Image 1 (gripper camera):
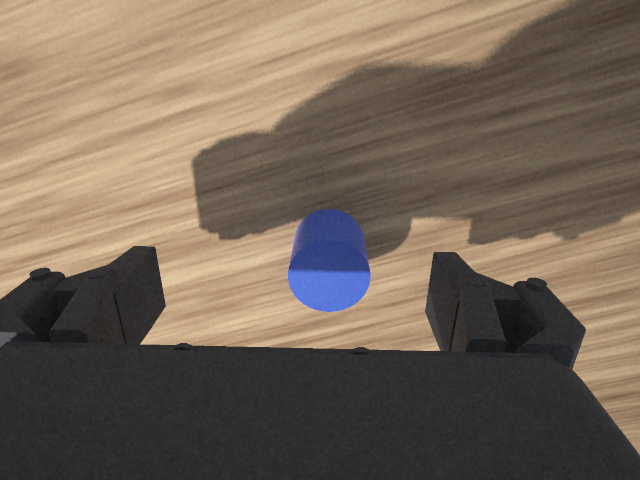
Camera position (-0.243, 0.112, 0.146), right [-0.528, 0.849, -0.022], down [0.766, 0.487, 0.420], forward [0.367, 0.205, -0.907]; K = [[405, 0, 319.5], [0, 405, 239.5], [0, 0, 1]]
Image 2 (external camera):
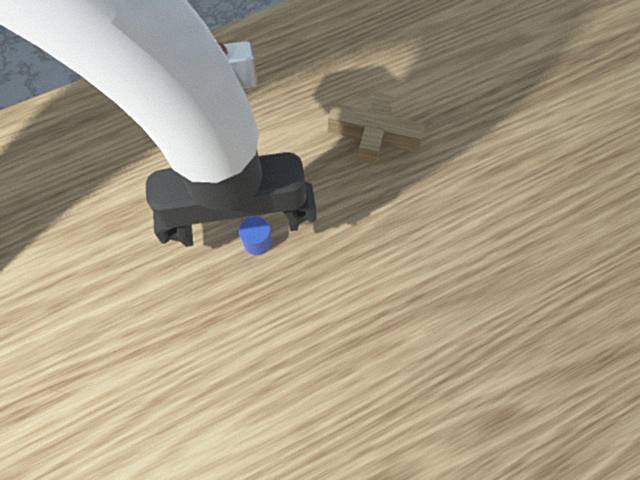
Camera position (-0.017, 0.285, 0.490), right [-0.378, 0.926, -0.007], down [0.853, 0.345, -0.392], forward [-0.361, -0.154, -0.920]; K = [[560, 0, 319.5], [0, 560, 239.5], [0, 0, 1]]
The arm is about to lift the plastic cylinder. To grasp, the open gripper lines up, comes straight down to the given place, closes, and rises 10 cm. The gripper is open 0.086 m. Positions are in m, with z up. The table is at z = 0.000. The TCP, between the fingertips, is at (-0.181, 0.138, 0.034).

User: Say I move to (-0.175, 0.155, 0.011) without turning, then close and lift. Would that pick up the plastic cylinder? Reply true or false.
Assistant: true
